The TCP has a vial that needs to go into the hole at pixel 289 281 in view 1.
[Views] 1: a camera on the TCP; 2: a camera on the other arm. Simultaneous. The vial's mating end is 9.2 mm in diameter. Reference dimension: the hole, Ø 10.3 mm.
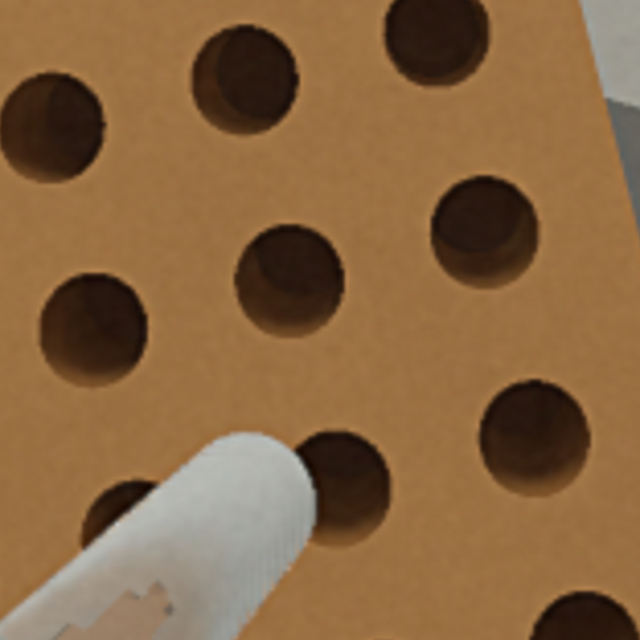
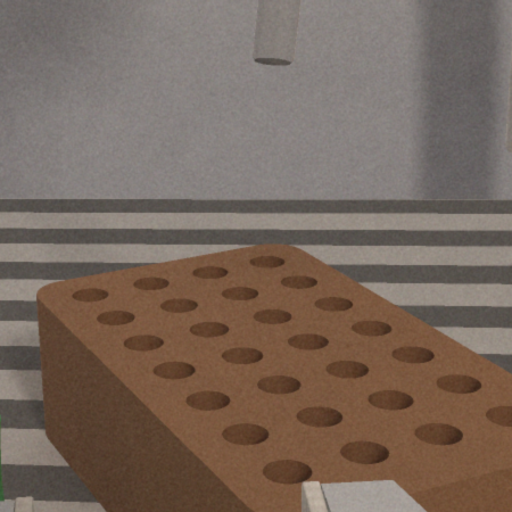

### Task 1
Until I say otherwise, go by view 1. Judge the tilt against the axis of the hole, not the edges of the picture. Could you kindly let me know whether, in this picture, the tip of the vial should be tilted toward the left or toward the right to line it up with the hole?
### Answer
The tip should be tilted toward the left.
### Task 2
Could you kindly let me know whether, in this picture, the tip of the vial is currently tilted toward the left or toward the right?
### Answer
The tip is tilted toward the right.
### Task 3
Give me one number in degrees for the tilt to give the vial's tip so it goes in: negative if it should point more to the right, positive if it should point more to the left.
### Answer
+6°
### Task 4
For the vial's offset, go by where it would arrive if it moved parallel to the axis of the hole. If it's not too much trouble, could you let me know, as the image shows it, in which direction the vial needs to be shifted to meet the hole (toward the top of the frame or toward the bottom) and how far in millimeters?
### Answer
Toward the top of the frame, 7 mm
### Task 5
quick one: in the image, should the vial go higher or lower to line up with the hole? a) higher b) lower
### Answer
a
